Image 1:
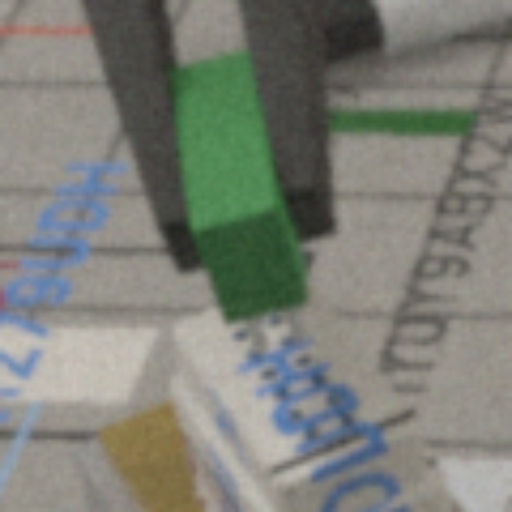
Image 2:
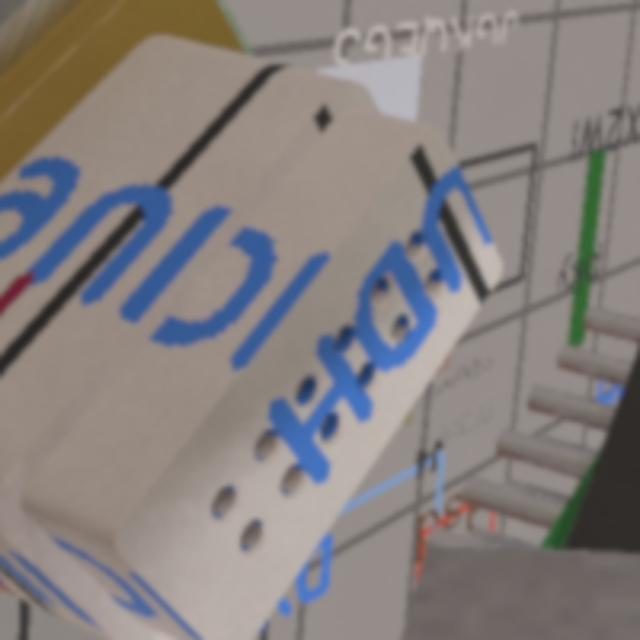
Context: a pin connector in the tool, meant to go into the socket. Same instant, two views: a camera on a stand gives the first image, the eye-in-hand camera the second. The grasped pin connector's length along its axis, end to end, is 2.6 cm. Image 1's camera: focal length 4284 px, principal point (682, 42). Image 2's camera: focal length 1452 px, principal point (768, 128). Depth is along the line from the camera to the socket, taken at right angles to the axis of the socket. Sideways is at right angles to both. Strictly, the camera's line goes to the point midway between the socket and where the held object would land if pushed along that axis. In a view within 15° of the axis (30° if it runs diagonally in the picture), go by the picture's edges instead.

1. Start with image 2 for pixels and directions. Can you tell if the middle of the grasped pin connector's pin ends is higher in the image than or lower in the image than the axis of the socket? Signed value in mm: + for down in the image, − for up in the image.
0
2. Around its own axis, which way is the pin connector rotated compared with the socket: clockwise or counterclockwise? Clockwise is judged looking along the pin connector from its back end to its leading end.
clockwise
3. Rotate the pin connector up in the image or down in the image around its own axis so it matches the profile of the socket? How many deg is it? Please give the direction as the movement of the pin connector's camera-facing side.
17.4 degrees down
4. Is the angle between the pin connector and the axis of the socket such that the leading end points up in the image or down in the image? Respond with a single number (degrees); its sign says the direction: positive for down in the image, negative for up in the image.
2.8
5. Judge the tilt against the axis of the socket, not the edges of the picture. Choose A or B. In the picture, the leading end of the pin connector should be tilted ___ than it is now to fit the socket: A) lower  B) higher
B
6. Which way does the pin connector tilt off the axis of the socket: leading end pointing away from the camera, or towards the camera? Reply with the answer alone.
towards
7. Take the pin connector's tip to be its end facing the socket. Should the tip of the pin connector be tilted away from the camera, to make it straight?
Yes
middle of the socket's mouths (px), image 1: (292, 375)
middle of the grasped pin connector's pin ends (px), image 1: (270, 276)
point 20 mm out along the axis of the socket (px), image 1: (265, 258)
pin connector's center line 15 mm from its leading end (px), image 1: (242, 196)
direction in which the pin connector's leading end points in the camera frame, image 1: [0.17, 0.72, 0.67]
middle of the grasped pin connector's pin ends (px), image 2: (518, 443)
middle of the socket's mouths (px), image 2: (339, 383)
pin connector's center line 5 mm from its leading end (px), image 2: (579, 461)
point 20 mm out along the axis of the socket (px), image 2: (550, 457)
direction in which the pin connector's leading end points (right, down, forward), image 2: [-0.95, -0.21, 0.25]
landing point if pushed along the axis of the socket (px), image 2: (341, 381)
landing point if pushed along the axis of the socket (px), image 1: (293, 376)
